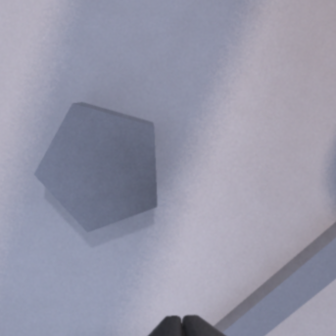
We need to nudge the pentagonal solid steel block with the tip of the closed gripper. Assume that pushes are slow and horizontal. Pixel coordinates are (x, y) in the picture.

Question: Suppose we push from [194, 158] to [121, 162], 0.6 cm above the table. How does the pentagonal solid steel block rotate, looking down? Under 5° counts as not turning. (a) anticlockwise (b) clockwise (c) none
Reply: c
